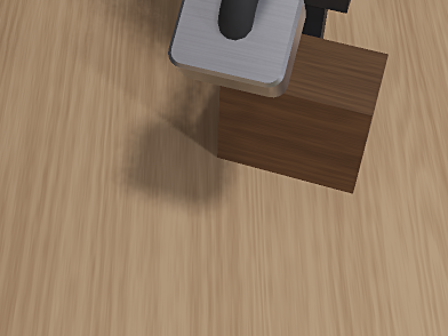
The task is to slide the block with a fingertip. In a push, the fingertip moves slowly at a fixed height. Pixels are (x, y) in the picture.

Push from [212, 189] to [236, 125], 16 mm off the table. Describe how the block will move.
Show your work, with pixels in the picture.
In the picture, it goes mostly up.
The center of mass is at [299, 108]. Projected to the push's height, it's at [296, 127].
The push's line passes left of the center of mass.
Pushing up, left of the center of mass, turns it clockwise.
Answer: It slides, and turns clockwise by about 20° (seen from above).
